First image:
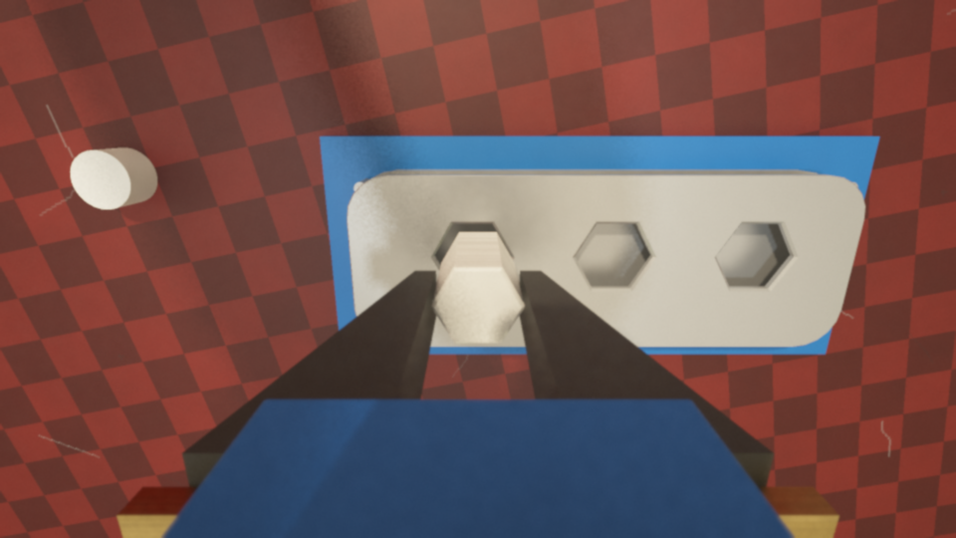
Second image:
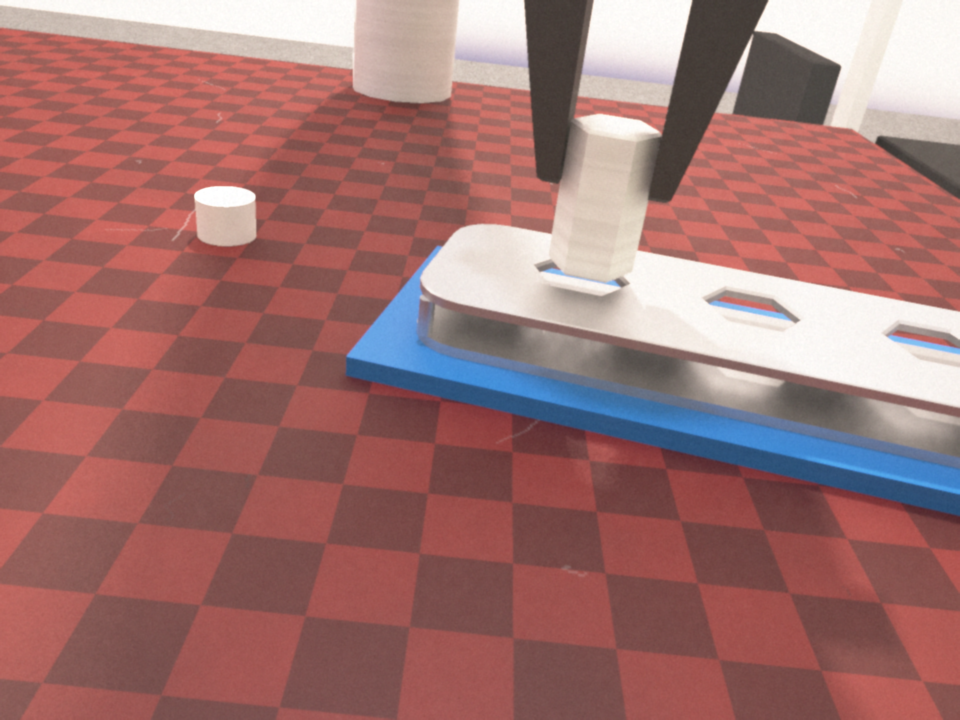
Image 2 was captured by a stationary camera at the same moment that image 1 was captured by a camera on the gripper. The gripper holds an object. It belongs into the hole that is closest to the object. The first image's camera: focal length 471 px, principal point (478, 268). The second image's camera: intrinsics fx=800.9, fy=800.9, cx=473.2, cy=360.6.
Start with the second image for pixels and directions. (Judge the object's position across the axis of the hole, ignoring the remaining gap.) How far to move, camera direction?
0.9 mm away from the camera.
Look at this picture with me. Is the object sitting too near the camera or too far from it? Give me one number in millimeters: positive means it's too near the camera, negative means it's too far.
+0.9 mm
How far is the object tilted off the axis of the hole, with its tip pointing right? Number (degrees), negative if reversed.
0.0
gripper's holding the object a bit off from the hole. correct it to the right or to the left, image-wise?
to the left
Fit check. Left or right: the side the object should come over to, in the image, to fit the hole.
Left
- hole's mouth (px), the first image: (472, 257)
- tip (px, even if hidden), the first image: (477, 261)
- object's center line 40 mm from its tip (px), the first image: (477, 299)
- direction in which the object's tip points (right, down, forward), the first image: [0.00, -0.31, 0.95]
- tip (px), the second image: (589, 266)
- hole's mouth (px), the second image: (581, 274)
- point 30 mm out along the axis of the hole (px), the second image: (597, 188)
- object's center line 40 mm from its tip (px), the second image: (612, 147)
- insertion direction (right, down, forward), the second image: [-0.11, 0.86, 0.50]
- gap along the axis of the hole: 3.6 mm
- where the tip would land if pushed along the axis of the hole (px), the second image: (587, 276)
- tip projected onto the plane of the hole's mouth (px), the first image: (477, 259)
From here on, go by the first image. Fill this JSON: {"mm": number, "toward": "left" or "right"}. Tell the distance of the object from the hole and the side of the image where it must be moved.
{"mm": 2.1, "toward": "left"}
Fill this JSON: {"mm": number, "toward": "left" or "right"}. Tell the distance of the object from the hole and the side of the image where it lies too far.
{"mm": 2.1, "toward": "right"}
